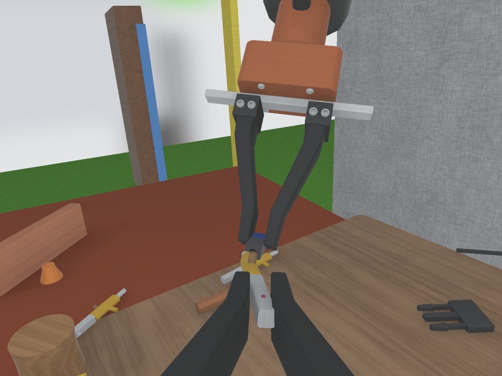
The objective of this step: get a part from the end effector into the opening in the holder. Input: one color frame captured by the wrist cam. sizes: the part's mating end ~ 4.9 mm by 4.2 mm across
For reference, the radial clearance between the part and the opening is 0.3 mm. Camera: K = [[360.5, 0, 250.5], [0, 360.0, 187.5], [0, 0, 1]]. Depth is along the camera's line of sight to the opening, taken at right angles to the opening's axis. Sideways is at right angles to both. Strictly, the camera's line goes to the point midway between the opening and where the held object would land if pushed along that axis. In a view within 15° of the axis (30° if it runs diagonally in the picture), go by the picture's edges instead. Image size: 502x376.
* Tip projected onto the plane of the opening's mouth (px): (246, 251)
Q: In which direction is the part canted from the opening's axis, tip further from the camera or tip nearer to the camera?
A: Further
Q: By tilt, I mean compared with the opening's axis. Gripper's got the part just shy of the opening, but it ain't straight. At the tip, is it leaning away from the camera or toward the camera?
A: Away
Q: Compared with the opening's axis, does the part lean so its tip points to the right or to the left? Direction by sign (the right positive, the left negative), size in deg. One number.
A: -14
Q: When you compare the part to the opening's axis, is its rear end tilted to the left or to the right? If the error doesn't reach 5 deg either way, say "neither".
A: Right
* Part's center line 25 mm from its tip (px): (249, 267)
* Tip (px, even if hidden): (244, 253)
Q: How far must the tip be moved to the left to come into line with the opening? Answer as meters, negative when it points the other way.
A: -0.004
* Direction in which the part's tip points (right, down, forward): [-0.12, -0.12, 0.99]
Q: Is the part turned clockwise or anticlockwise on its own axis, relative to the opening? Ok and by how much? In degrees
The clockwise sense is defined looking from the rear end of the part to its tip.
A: Hard to tell from this view: probably between 24 deg clockwise and 8 deg anticlockwise. A closer look or another angle would help.
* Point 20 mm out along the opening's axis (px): (244, 265)
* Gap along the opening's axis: 0.004 m
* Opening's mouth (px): (252, 252)
